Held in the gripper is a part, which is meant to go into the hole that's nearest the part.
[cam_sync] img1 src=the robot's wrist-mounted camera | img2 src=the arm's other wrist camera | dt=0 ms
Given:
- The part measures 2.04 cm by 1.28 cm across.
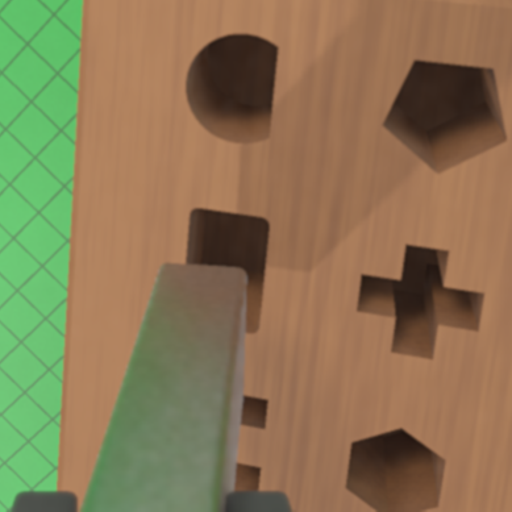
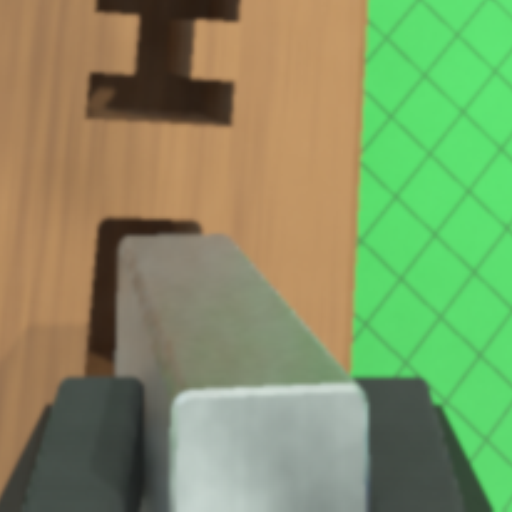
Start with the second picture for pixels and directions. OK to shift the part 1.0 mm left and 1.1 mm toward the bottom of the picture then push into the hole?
No. Tilt the part's tail end 3 degrees right, pivoting on its tip. Turn it 4 degrees clockwise, as seen from its tail end. Then make that move, and push it straight in.
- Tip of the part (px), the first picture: (202,328)
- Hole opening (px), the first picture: (224,271)
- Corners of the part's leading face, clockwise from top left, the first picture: (159,261), (247,267), (243,394), (159,386)
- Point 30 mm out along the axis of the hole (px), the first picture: (194,368)
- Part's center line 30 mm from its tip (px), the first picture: (176,458)
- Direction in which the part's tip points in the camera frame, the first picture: [0.15, -0.20, 0.97]
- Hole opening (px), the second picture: (144,308)
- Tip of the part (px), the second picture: (174,332)
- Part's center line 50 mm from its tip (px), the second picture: (246,504)
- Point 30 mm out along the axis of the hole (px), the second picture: (184,376)
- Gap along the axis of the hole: 17.2 mm
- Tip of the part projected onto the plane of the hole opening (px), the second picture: (152,298)
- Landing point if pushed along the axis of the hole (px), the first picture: (218,276)
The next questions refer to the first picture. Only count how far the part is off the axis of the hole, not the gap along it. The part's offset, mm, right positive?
-0.7 mm
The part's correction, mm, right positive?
0.7 mm
